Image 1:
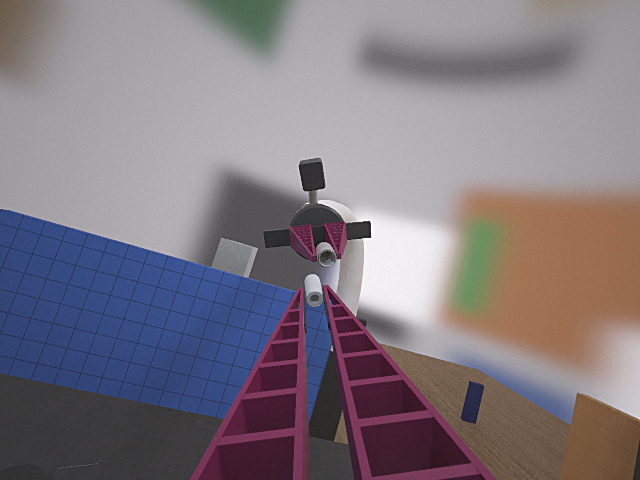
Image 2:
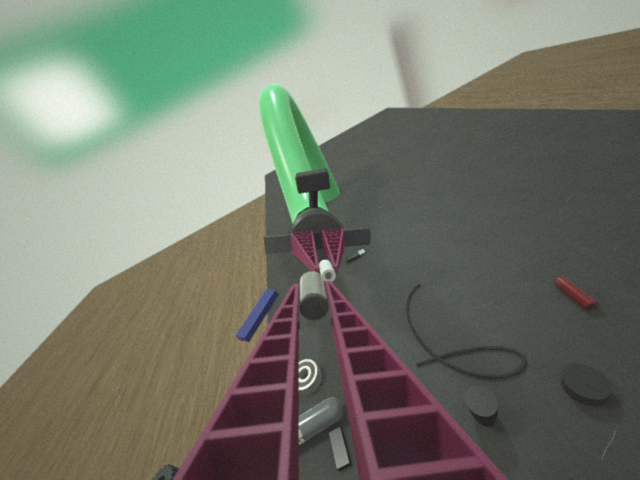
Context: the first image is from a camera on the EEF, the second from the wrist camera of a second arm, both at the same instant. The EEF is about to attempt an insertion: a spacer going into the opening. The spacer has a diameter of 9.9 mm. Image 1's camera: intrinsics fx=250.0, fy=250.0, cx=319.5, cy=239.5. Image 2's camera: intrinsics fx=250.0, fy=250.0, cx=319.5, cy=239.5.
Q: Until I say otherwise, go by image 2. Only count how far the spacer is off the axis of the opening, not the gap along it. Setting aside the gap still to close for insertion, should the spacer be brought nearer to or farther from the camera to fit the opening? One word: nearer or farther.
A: nearer

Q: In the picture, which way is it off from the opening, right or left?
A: right

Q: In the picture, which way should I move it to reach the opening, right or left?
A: left

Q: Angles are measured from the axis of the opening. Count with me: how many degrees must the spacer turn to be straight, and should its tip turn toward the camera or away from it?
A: 5 degrees, away from the camera.

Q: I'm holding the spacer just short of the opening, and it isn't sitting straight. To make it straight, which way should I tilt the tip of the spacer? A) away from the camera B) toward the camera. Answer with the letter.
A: A
